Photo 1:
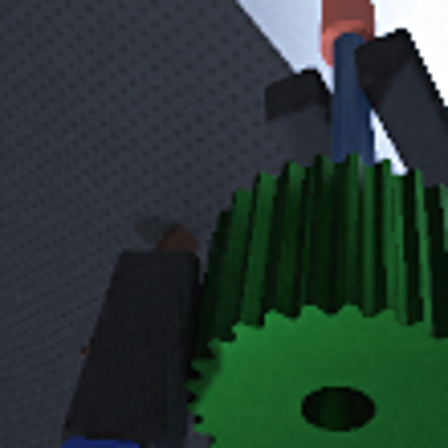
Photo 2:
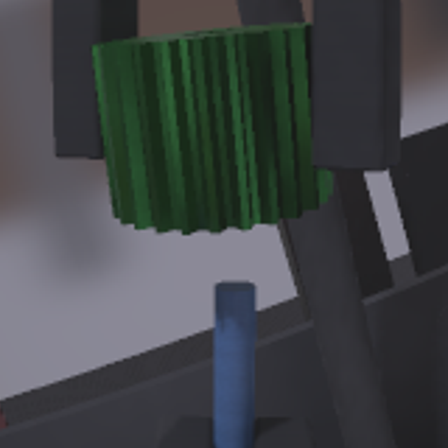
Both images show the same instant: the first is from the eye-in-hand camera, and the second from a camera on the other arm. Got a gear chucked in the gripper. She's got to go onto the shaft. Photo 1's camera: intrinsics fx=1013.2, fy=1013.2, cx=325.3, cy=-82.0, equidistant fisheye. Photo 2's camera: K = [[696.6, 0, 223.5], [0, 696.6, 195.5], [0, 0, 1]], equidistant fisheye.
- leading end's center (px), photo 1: (343, 256)
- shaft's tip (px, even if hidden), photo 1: (355, 195)
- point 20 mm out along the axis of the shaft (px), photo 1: (358, 284)
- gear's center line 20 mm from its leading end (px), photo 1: (339, 385)
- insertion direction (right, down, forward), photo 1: [0.01, -0.25, 0.97]
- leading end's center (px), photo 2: (221, 198)
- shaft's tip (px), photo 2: (235, 286)
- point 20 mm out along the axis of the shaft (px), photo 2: (236, 147)
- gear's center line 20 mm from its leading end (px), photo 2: (207, 56)
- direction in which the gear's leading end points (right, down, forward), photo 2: [0.09, 0.96, 0.27]
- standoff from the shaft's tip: 12.9 mm
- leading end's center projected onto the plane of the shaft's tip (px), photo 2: (221, 286)
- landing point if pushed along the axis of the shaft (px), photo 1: (342, 202)
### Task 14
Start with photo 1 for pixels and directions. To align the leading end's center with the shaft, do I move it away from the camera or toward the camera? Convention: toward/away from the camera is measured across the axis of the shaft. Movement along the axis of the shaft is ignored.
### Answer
toward
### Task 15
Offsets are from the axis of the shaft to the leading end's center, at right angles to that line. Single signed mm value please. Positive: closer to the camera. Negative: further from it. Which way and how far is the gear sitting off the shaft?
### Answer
-0.9
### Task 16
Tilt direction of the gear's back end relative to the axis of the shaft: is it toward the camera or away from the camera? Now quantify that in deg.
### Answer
away, 9°
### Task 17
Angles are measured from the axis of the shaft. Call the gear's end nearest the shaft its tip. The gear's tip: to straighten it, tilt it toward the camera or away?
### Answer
Away, by 9°.
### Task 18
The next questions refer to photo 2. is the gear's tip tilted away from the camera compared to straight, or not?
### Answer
yes
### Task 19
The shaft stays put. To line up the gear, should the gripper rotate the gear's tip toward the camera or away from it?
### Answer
Rotate the tip 8° toward the camera.
